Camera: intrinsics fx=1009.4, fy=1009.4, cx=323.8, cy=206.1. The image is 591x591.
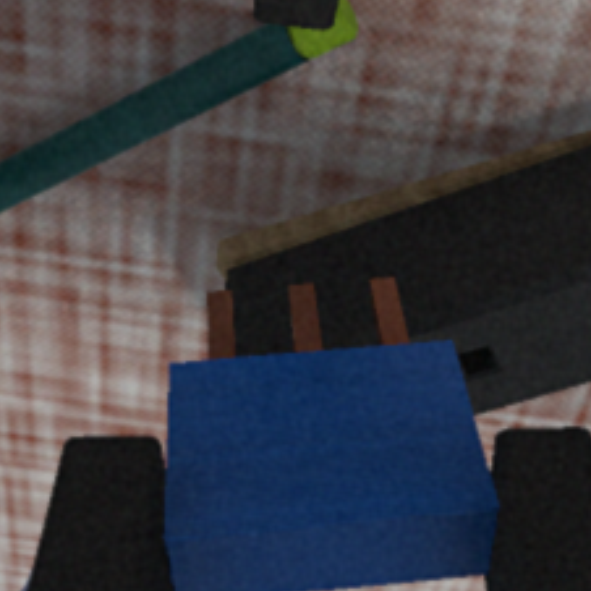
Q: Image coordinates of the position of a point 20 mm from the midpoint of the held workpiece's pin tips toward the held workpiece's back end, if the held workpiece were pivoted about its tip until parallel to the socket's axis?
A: (300, 392)

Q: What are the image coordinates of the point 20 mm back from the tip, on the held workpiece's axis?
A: (314, 395)

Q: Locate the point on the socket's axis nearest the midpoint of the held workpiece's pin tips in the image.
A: (415, 424)

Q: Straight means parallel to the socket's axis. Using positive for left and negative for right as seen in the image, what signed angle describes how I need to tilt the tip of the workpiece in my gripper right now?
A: -4.8°

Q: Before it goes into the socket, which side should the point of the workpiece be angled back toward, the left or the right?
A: It should be angled back toward the right.

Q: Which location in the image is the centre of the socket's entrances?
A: (411, 384)

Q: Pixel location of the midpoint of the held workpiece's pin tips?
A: (301, 293)

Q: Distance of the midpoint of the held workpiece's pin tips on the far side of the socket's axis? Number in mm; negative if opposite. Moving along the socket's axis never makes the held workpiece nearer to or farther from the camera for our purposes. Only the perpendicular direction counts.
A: -29.7

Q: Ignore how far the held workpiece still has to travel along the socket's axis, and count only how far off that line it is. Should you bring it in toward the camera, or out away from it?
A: Out away from it

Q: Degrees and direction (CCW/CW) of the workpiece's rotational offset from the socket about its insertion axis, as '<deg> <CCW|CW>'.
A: 22.1 CW

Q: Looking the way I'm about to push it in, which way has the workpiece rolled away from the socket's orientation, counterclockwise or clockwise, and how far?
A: Clockwise, 22.1°.

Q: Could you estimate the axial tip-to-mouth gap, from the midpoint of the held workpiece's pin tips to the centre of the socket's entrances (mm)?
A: 9.2 mm

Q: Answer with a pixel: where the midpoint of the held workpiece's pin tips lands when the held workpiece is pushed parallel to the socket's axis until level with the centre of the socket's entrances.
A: (301, 254)

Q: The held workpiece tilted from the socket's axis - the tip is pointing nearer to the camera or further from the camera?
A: nearer
